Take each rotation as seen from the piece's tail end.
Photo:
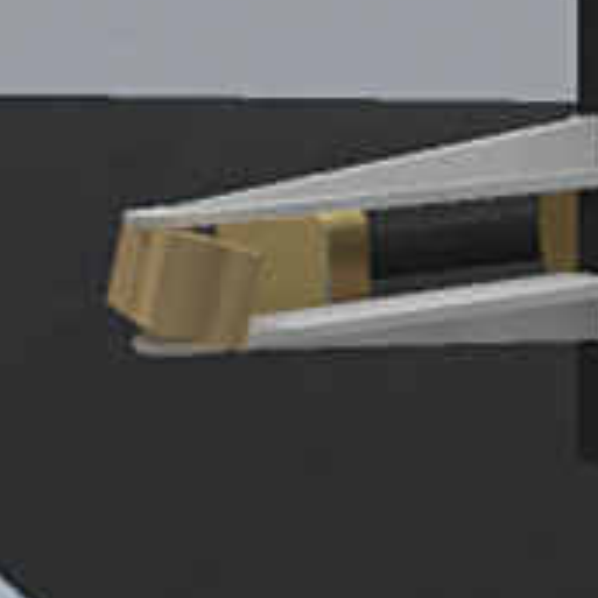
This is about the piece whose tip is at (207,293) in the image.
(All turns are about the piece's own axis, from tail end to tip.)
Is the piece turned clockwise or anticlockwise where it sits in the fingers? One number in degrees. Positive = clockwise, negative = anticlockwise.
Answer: -17.2
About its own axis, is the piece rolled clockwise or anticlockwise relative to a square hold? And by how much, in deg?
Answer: 17.2° anticlockwise
